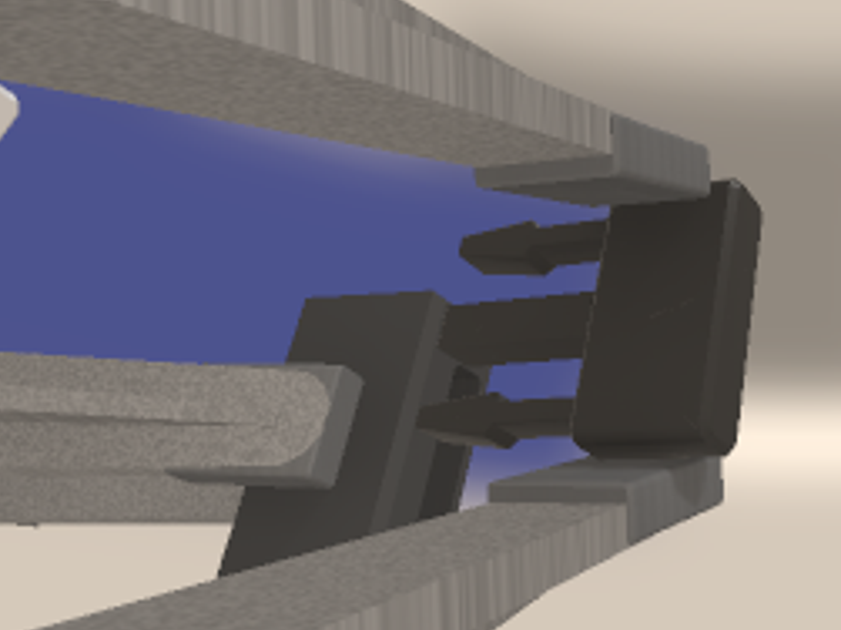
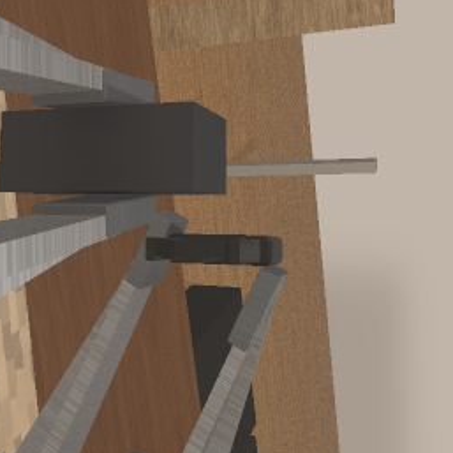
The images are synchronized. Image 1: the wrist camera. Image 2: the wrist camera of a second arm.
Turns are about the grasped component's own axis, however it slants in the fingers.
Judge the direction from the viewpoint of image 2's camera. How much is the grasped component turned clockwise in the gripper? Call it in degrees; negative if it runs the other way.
-25

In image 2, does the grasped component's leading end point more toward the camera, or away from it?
Toward

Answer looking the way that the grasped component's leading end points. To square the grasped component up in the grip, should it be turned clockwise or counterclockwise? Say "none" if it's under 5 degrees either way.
Counterclockwise
